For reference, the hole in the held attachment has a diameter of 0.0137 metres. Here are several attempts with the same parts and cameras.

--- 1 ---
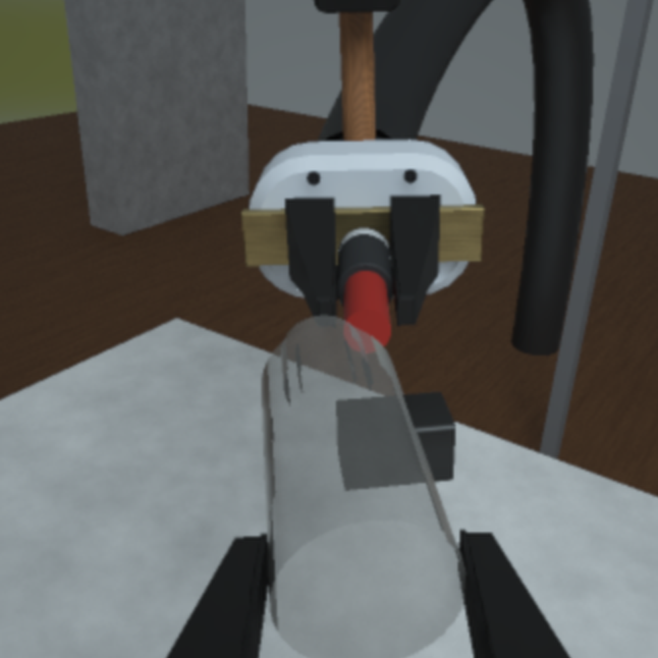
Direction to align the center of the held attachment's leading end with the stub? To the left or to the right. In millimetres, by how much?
right, 11.5 mm
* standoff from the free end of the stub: 11.0 mm

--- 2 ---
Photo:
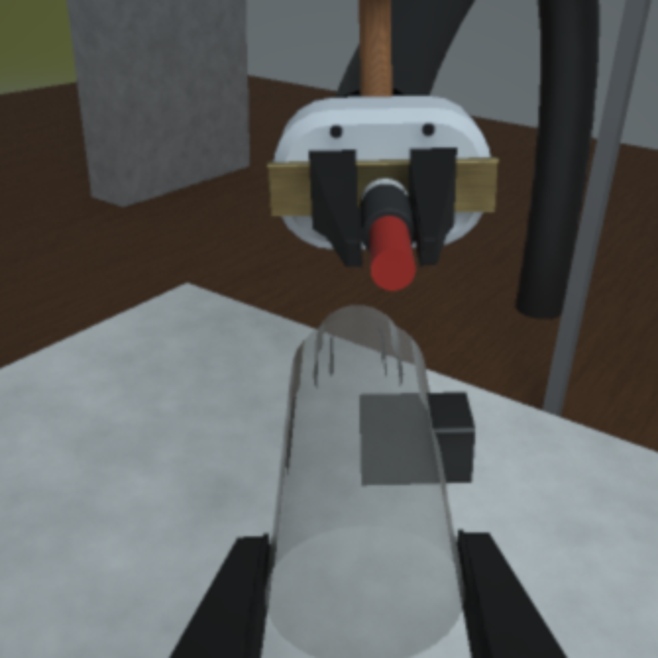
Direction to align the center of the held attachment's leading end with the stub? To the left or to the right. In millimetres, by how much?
right, 10.9 mm
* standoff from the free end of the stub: 32.1 mm

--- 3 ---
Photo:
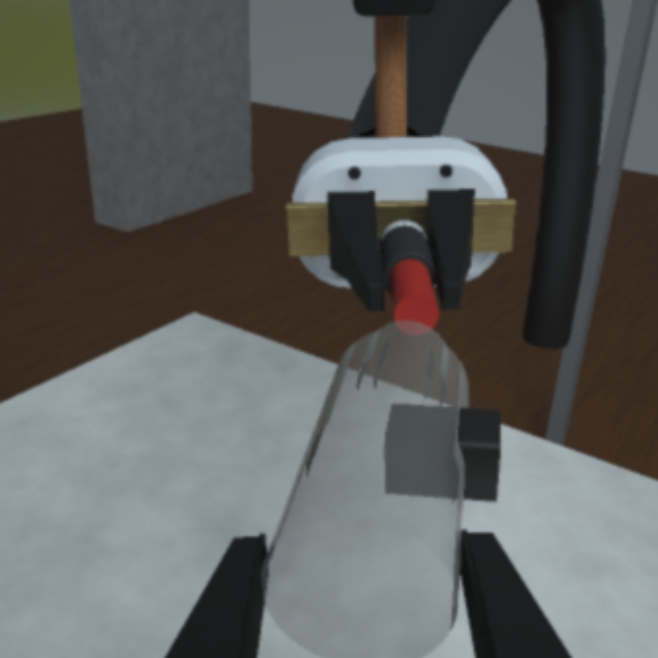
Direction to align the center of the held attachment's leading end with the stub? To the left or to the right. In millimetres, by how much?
right, 4.3 mm
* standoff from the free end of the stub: 26.9 mm

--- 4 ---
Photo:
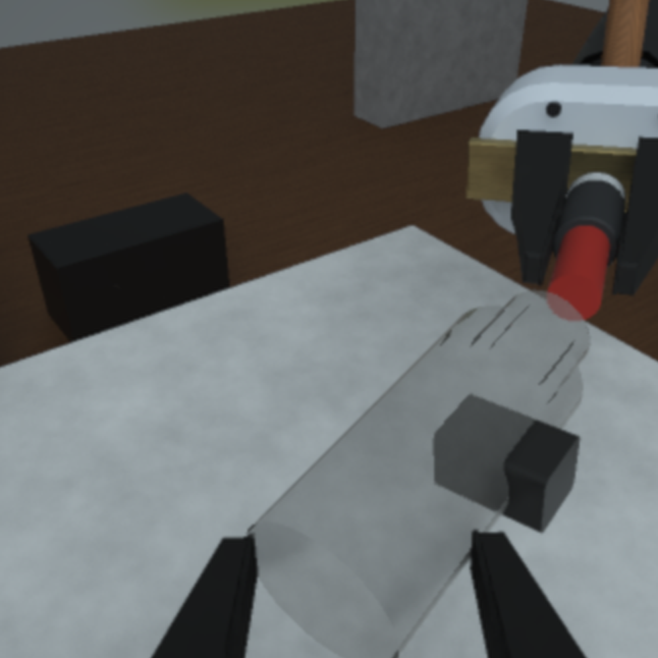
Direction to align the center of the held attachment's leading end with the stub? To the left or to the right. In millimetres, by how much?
right, 4.4 mm
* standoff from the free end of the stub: 14.5 mm

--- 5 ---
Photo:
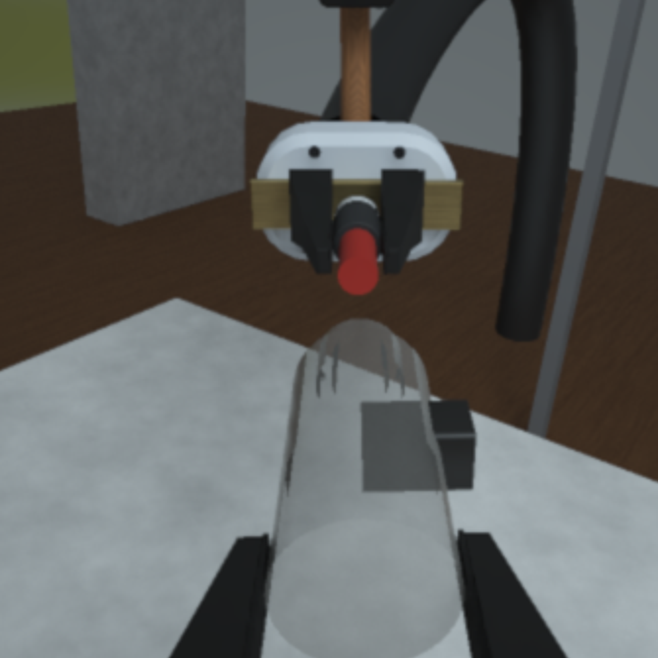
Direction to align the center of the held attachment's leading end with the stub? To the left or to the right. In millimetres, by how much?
0.0 mm
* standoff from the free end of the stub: 52.3 mm

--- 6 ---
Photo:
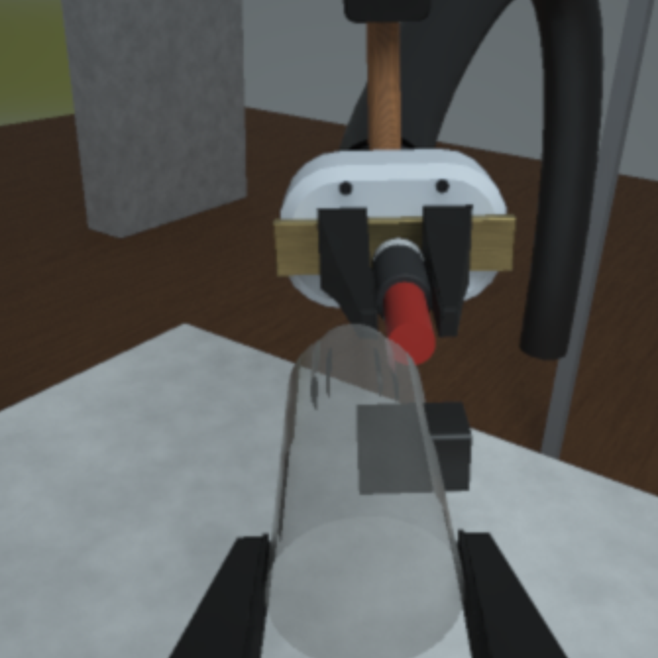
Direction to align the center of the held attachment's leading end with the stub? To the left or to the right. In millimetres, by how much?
right, 15.6 mm
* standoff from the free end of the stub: 8.8 mm
